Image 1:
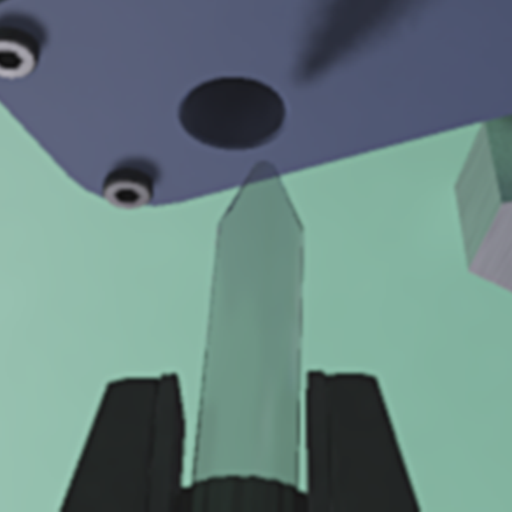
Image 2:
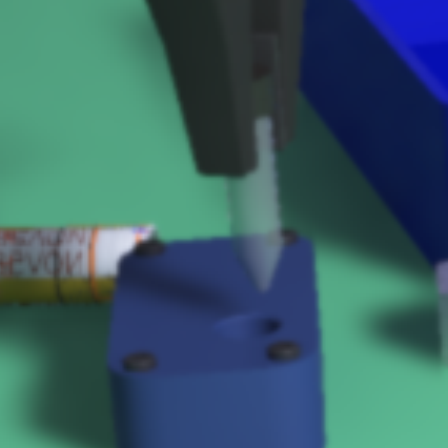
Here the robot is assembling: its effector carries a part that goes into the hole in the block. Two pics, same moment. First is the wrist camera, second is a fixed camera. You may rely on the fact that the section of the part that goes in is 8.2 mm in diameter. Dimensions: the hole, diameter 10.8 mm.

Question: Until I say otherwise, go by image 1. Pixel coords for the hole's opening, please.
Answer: [234, 114]
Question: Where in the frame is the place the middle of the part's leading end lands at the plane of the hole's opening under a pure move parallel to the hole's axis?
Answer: [265, 124]
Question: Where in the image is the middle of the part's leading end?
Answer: [264, 167]
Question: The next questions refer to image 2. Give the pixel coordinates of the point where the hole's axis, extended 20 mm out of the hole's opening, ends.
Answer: [237, 210]
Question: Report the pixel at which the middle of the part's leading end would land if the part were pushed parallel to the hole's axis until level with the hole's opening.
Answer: [264, 320]
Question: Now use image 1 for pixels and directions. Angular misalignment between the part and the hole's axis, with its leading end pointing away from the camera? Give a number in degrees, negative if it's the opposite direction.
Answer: -1
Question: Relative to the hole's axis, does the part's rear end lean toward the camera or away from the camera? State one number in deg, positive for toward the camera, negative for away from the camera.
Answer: -1
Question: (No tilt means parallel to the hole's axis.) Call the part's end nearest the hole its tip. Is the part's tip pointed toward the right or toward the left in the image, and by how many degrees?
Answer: Toward the right, 2°
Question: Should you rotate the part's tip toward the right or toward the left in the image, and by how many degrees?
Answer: Toward the left, 2°
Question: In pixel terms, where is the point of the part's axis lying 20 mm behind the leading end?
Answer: [252, 362]
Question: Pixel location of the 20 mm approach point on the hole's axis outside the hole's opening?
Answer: [225, 292]
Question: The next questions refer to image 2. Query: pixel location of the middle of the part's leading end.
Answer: [261, 289]
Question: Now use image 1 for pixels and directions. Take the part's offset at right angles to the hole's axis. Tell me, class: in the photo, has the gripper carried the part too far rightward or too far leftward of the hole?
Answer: It has carried it too far rightward.
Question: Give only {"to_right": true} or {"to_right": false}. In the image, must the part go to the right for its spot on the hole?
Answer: {"to_right": false}
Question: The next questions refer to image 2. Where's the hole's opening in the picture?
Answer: [248, 326]
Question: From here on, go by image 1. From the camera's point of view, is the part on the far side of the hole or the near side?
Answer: The far side
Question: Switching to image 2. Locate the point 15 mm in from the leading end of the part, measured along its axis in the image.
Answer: [253, 203]
